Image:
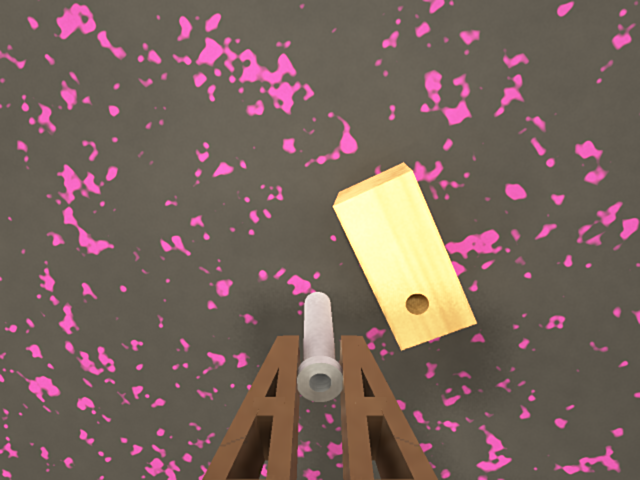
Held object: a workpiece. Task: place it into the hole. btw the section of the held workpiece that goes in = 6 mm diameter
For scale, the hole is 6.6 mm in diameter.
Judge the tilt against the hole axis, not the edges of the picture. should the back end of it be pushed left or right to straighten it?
left

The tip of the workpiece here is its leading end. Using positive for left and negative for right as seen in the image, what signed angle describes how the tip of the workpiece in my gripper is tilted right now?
7°

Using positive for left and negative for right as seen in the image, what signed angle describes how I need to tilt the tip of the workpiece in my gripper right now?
-7°

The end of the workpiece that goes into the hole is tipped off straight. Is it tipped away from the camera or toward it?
toward

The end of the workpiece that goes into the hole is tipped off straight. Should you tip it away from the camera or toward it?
away

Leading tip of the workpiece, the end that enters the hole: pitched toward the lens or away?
Toward the lens

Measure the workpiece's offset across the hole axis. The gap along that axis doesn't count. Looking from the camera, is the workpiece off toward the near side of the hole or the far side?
Near side

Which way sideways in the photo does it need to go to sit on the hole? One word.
right

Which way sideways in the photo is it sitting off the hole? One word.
left

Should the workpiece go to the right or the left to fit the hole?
It should go to the right.
